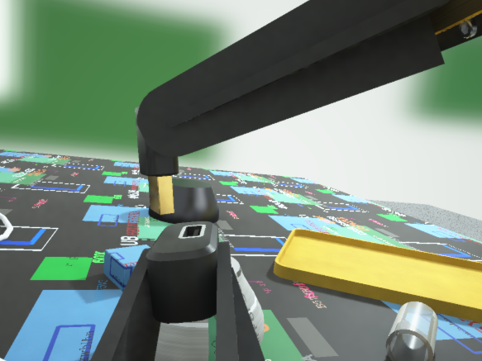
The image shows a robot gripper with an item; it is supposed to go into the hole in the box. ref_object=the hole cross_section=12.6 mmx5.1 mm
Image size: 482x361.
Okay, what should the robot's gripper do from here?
Tilt the item's rear end 2 degrees to the left, pivoting on its tip. Roll it 26 degrees clockwise, as seen from its rear end. Move the item 9 mm to the right and 9 mm toward the viewer. Then push it straight in.

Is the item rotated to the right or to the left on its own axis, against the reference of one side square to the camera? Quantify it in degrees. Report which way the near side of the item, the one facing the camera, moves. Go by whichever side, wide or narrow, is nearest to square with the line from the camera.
Right, 15 degrees

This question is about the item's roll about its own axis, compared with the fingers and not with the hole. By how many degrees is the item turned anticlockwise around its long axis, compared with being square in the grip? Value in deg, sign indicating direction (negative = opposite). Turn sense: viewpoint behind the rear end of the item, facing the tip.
26

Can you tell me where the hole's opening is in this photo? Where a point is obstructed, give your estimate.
[192, 231]

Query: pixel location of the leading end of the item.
[161, 211]

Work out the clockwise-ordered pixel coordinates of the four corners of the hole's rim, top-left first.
[186, 226], [202, 225], [199, 236], [181, 237]

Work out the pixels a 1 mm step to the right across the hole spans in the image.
3.3

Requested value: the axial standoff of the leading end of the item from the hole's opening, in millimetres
6 mm

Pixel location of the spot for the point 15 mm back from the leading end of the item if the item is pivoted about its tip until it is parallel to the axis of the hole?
[156, 164]

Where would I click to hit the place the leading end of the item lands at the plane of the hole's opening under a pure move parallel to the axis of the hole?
[163, 228]
